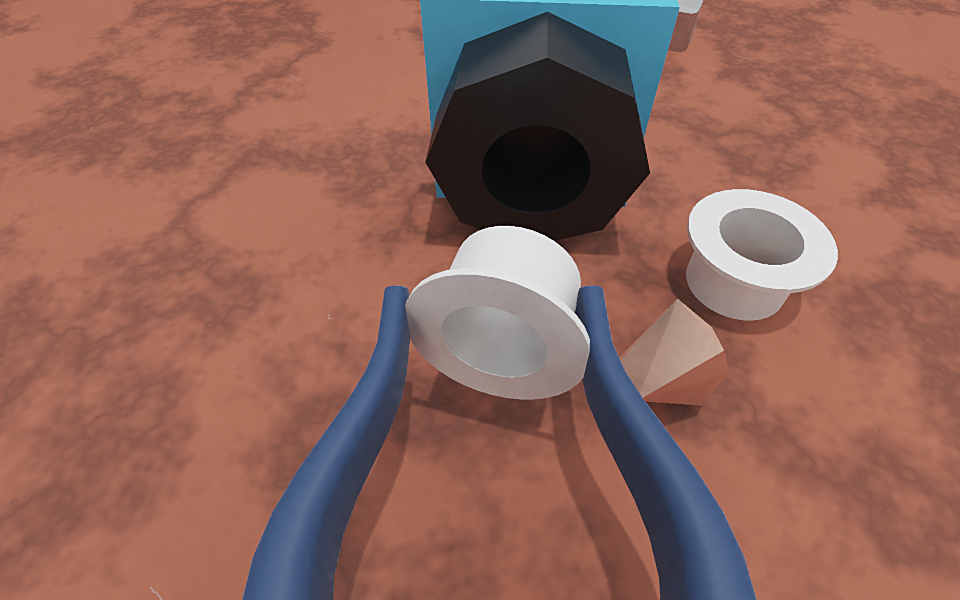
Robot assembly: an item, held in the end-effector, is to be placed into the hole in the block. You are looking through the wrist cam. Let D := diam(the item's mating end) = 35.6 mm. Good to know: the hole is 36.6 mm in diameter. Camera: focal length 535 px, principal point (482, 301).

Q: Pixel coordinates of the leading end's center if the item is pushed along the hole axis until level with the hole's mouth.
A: (522, 167)
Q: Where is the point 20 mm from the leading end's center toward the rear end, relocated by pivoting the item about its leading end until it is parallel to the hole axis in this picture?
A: (514, 334)
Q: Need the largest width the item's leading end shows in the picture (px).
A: 127 px
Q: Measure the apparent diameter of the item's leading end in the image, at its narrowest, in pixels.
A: 87 px
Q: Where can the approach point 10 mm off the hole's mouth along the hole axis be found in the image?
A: (535, 192)
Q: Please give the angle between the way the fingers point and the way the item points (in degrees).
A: 17°
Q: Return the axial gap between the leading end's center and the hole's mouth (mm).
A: 48.7 mm
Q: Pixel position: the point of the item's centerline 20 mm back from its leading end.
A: (498, 330)
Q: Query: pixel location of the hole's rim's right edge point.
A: (590, 173)
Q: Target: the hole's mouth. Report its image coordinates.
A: (535, 172)
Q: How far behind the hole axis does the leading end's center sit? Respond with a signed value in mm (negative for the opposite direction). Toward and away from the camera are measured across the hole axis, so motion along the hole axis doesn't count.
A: -2.2
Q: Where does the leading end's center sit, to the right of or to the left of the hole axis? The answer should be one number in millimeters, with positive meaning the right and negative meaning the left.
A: -4.5
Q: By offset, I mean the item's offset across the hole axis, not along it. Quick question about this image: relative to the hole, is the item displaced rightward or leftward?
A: It's displaced leftward.
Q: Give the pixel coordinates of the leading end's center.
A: (517, 276)
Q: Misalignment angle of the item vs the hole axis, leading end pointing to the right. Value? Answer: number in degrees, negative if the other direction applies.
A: +12
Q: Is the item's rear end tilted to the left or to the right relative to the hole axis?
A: left
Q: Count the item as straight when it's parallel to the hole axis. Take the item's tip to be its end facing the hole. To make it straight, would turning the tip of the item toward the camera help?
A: Yes
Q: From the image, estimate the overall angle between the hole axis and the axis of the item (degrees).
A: 12°
